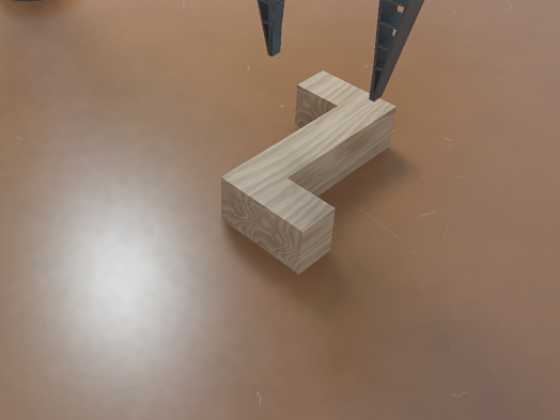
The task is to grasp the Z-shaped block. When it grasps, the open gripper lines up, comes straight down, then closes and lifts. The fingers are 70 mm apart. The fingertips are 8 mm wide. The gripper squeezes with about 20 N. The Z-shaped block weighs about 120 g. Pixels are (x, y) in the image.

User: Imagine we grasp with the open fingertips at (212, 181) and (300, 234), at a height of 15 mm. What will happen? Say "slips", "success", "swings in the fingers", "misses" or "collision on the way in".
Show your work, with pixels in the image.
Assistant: Way in: a finger hits the Z-shaped block at (307, 209).
Answer: collision on the way in
